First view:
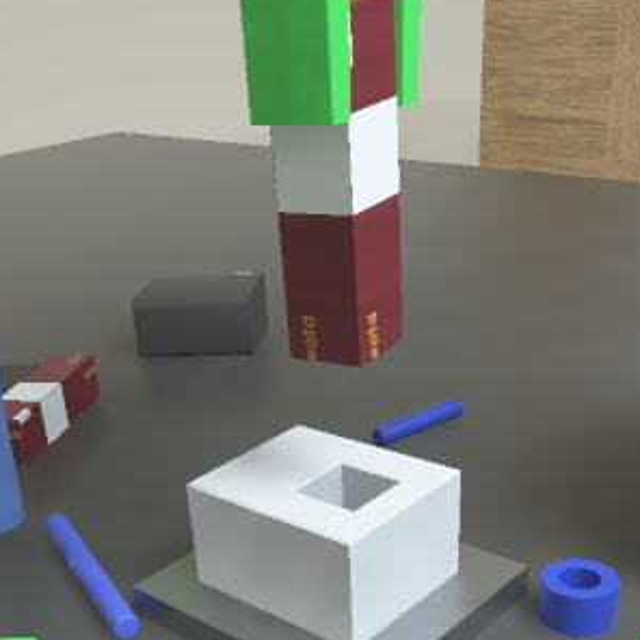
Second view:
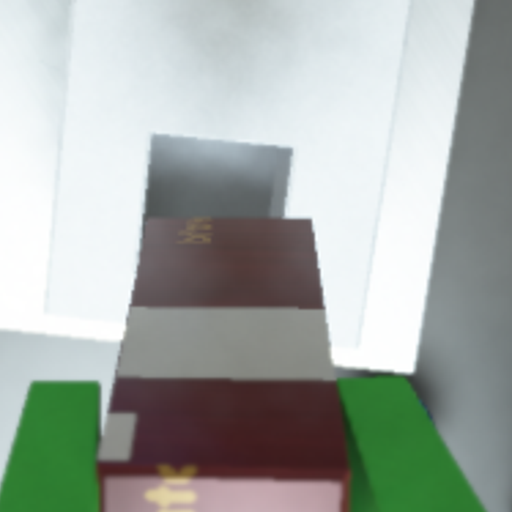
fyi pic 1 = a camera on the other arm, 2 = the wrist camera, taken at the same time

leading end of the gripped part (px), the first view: (346, 350)
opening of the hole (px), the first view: (347, 485)
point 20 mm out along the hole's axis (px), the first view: (344, 403)
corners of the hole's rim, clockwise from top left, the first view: (293, 490), (341, 461), (401, 480), (353, 510)
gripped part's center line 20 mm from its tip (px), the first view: (341, 256)
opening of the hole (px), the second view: (214, 209)
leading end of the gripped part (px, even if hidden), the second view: (228, 293)
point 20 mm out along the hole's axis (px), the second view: (217, 255)
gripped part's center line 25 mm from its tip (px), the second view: (226, 376)
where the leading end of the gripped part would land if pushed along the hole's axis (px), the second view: (221, 213)
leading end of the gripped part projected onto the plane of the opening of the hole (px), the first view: (351, 483)

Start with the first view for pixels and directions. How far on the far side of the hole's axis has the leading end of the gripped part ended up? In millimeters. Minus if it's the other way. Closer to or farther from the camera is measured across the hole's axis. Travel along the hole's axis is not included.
0.5

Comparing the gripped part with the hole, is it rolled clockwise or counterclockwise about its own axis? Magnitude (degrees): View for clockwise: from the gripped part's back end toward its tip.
7 degrees counterclockwise

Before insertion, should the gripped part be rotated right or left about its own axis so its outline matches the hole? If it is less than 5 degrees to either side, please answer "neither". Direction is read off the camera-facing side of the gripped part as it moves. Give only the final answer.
left

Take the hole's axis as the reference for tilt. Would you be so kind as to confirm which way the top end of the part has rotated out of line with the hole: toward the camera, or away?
Toward

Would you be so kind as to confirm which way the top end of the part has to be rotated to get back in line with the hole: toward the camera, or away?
Away

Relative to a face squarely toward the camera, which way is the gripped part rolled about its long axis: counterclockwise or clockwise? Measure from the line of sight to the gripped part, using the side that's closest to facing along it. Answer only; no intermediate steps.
clockwise

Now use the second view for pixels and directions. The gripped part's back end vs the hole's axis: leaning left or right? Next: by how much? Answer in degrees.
2 degrees left

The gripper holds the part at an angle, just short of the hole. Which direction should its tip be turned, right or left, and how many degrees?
Left, 2 degrees
